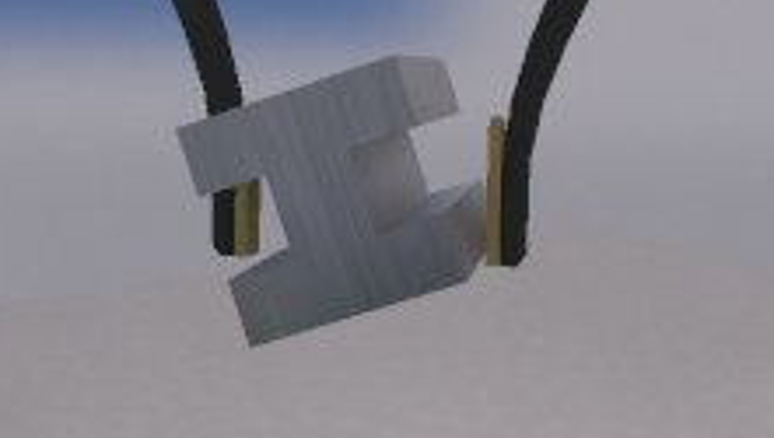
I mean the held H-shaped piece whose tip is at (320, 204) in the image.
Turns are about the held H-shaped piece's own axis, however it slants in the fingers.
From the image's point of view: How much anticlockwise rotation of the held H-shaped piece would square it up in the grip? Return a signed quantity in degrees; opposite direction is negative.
-20

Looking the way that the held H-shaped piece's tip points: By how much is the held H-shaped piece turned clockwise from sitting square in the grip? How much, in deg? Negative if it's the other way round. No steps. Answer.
+20
